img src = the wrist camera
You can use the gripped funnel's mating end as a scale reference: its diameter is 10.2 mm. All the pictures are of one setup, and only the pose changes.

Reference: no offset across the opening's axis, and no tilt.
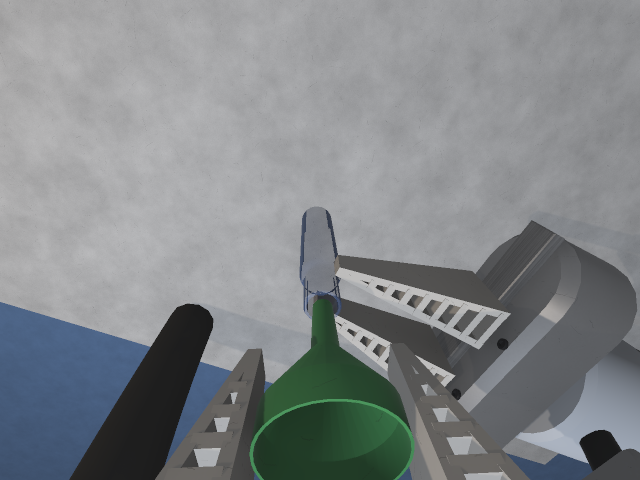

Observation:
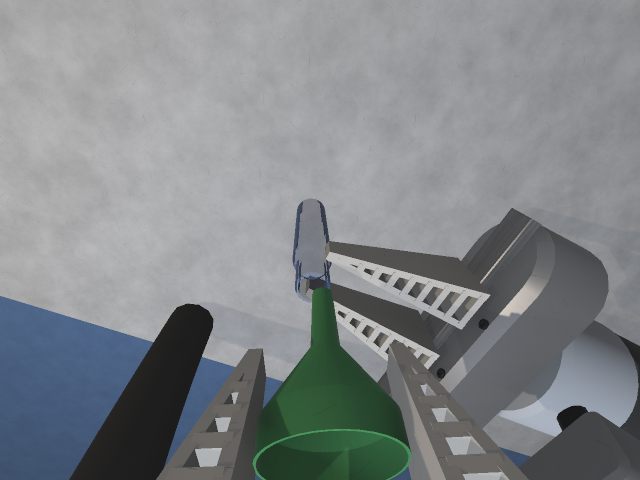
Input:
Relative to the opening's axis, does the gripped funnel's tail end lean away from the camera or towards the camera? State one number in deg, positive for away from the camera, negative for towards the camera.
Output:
+11
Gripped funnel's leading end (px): (322, 294)
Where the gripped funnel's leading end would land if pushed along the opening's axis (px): (321, 280)
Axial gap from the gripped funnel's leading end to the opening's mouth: 10.7 mm

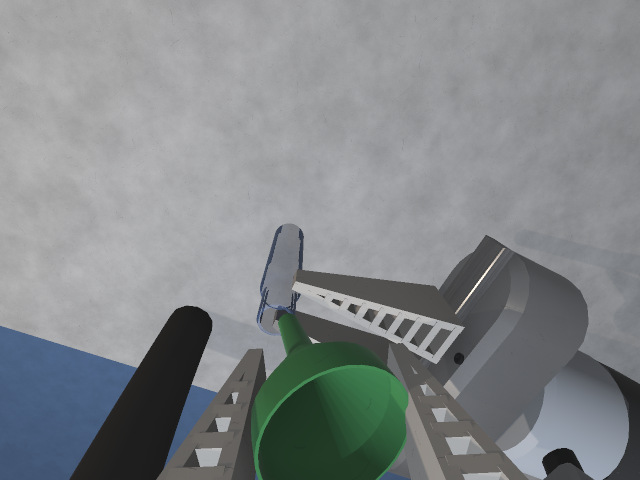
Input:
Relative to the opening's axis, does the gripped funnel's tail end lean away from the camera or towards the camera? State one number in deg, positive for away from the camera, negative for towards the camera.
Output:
-9
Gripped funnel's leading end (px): (288, 322)
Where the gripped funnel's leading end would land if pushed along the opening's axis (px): (288, 320)
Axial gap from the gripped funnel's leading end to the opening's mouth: 1.3 mm

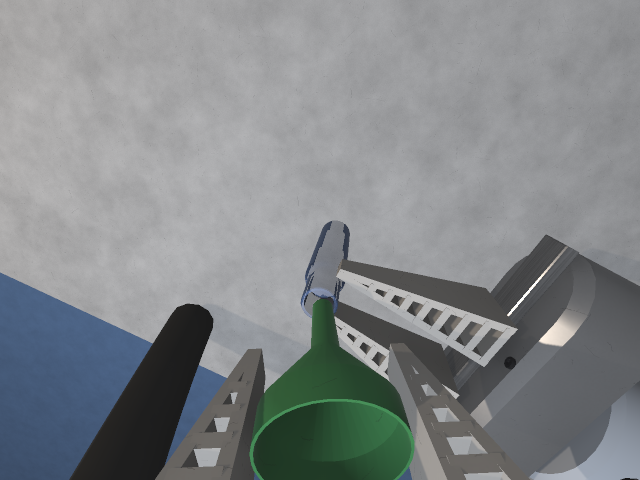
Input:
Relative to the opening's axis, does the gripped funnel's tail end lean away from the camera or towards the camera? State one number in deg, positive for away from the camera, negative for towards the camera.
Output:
+4
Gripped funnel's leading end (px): (322, 307)
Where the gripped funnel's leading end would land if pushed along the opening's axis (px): (323, 302)
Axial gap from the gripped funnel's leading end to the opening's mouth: 3.5 mm

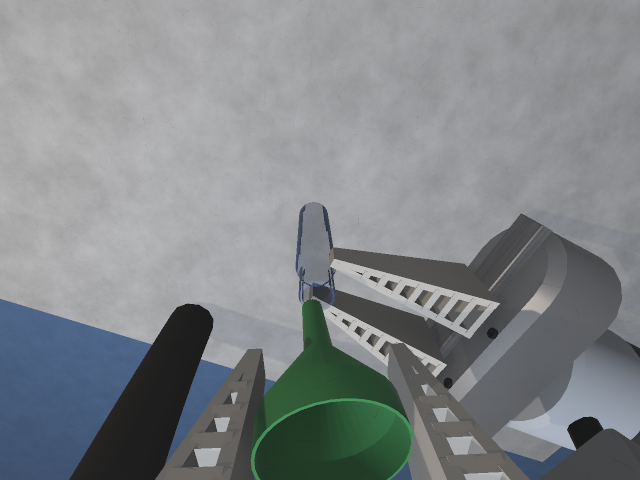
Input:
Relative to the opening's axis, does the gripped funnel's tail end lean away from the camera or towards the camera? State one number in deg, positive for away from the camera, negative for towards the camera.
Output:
0
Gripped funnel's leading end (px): (311, 307)
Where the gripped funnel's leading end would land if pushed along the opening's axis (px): (311, 299)
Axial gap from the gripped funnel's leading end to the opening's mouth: 5.6 mm
